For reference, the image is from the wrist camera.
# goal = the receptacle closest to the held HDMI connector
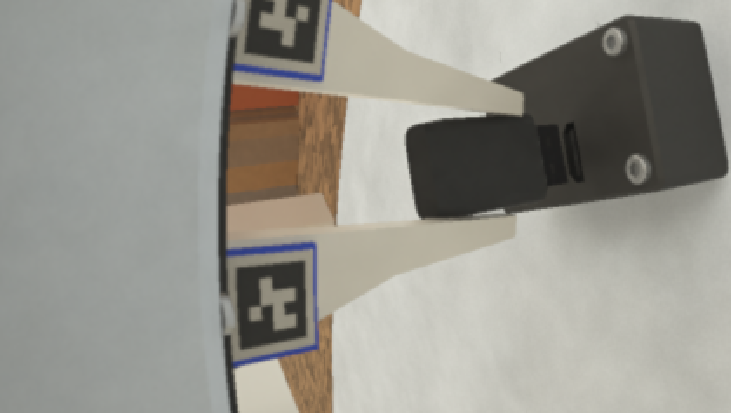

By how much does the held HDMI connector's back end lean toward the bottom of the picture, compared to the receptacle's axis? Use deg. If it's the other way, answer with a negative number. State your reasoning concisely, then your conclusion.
Tip at (557, 155)
30 mm back along its center line: (451, 168)
If it were straight, that would be at (444, 169)
The difference has a component of 0.0 px toward the bottom of the picture
At about 4.86 px/mm, that's 0.0 / 4.86 = 0.0 mm
Its back end leans asin(0.0 / 30) = 0° that way
So: 0
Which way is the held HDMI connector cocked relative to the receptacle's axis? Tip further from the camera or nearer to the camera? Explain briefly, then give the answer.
If it were straight, the held HDMI connector would be seen about 53° from end-on
It's seen about 47° from end-on
Its back end leans 53 - 47 = 6° nearer to the camera, so its tip points further from the camera
So: Further
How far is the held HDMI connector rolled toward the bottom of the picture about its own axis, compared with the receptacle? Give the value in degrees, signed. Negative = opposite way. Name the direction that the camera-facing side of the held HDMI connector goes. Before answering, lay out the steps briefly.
Across its tip, its midline runs from (552, 126) to (562, 184)
Matched to the receptacle, that would run from (552, 126) to (562, 184)
So it's rolled about 0°
So: 0
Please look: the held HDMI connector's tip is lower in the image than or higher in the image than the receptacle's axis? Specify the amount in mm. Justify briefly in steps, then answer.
Tip at (557, 155), receptacle at (572, 153)
Gap along the axis ≈ 4.6 mm
Pushed straight in, it lands at (572, 153)
Its miss has a component of 0.1 px toward the bottom of the picture
Scale that way ≈ 4.14 px/mm
Offset = 0.1 / 4.14 = 0.0 mm
So: 0.0 mm
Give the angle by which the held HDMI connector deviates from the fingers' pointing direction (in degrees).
14°
